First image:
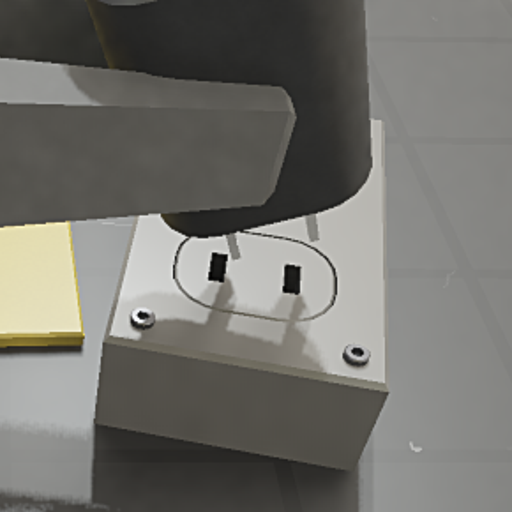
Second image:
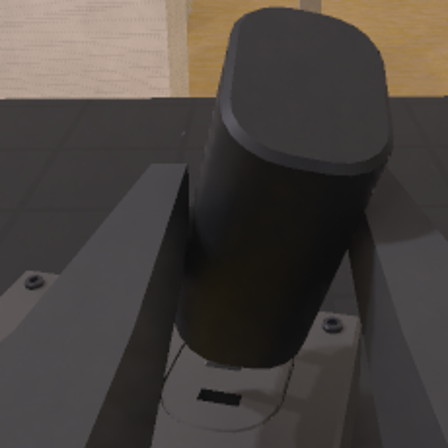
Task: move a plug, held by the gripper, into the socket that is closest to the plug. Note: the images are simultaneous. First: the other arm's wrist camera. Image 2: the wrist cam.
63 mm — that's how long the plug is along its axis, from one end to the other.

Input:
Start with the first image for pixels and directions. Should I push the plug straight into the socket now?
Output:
Not yet. Tilt the plug's top 15° to the right and 19° further from the camera, pivoting on its bottom. Turn it 13° clockwise, as seen from its top. Shift the plug 1.3 mm to the left and 1.0 mm nearer to the camera. Then slide it straight in.

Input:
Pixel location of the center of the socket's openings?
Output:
(254, 273)

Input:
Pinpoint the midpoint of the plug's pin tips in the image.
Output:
(272, 236)

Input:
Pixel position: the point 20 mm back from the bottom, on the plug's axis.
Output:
(256, 157)

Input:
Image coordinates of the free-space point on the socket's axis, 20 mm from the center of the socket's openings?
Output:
(280, 175)

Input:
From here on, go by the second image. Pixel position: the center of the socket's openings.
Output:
(229, 372)

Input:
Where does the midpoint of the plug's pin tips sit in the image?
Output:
(226, 333)

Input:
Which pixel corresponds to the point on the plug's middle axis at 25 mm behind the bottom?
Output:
(253, 251)

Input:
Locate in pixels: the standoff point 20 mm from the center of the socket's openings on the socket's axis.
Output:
(227, 279)

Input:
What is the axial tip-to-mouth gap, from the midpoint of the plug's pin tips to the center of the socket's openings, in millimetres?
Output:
7.5 mm

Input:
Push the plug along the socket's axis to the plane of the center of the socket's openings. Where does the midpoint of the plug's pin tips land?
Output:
(226, 366)

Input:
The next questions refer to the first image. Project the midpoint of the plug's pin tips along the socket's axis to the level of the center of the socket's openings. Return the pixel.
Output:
(263, 271)

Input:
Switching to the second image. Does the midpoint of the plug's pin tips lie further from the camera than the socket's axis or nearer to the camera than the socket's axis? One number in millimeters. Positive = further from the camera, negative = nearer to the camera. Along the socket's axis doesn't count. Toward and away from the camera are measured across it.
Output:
+1.6

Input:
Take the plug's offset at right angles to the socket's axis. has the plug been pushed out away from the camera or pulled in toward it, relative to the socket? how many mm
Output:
pushed out away from the camera, 1.6 mm
